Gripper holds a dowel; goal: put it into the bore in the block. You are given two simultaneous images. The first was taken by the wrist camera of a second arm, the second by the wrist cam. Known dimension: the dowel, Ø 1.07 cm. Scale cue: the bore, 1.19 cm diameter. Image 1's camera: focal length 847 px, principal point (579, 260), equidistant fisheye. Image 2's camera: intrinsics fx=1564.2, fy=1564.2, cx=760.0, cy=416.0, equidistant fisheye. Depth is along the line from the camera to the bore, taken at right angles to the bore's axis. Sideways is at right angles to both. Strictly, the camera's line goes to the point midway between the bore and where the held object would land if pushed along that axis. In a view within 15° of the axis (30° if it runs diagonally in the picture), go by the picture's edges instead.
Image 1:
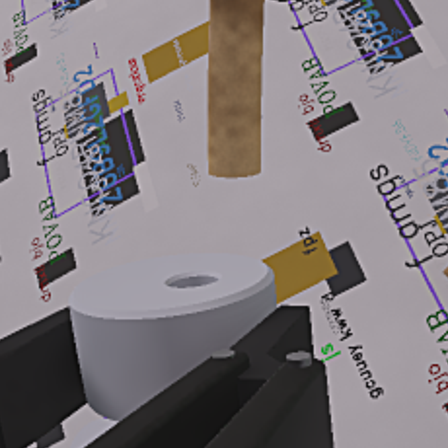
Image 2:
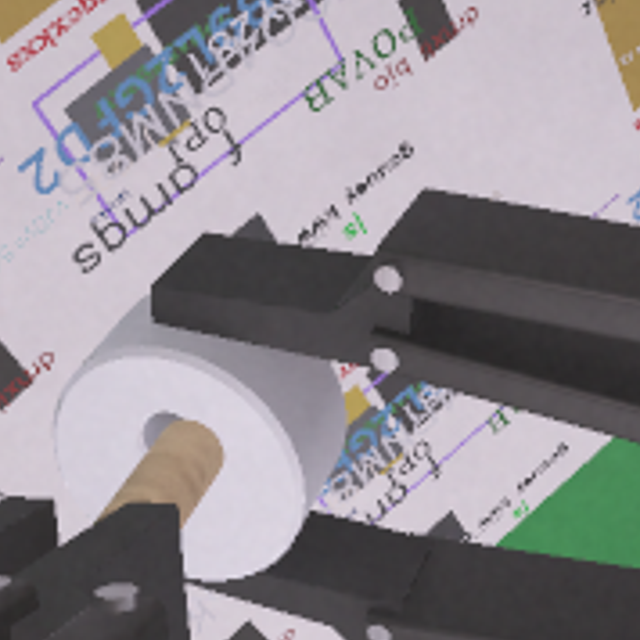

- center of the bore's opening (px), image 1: (193, 279)
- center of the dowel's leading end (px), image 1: (234, 172)
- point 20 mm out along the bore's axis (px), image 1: (184, 193)
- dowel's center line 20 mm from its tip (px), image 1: (234, 71)
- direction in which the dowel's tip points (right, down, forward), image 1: [-0.09, 0.95, 0.30]
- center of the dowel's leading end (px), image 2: (191, 450)
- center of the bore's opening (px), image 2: (170, 443)
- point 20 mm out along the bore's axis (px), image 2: (124, 509)
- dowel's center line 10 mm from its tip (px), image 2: (168, 483)
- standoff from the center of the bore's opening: 27.0 mm
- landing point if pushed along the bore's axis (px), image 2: (254, 362)
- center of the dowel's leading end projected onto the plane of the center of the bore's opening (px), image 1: (246, 302)

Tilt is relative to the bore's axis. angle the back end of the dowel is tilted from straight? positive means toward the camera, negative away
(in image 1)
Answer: +4°

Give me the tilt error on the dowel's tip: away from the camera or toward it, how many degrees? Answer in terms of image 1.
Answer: Away from the camera, 4°

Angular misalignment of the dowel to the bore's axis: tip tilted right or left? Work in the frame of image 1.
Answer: left

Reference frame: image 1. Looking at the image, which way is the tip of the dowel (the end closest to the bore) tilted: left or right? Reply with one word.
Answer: left

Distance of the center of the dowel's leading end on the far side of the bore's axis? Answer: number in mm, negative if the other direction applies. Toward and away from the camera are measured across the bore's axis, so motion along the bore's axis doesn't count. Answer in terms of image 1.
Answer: -23.4

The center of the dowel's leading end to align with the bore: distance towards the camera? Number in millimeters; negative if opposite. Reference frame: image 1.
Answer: -23.4

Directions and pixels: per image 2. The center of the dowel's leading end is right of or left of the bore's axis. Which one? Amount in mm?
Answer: 3.5 mm right

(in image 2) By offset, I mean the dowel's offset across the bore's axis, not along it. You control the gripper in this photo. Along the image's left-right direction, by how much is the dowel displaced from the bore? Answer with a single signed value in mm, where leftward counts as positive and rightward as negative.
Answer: -3.5 mm
